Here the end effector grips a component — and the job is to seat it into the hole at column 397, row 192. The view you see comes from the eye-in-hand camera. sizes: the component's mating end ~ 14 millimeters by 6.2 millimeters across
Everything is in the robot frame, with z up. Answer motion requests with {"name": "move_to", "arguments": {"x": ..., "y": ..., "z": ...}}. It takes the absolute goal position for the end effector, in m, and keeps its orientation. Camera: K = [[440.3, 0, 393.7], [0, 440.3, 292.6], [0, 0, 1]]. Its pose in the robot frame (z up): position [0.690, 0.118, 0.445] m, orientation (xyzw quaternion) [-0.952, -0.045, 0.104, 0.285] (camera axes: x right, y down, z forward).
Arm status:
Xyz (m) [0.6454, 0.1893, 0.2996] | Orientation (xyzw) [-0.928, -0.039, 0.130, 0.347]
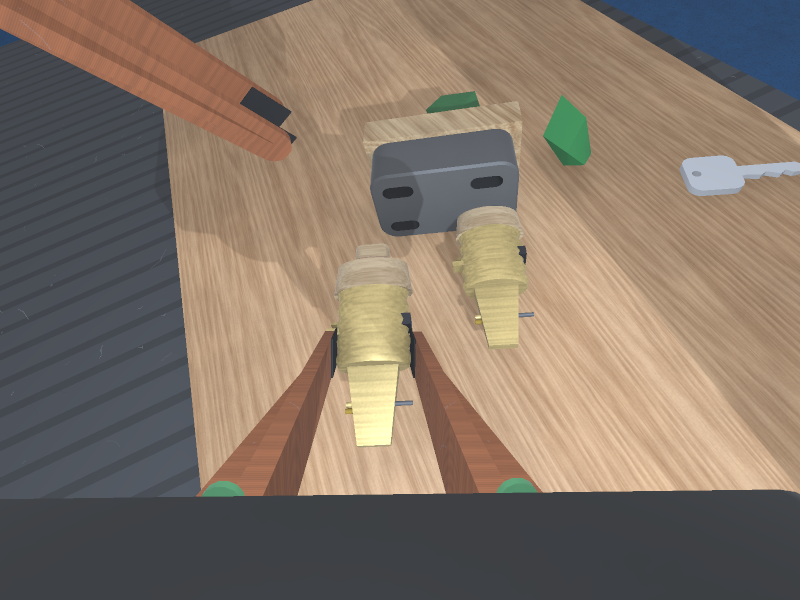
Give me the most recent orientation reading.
[-0.928, -0.039, 0.130, 0.347]
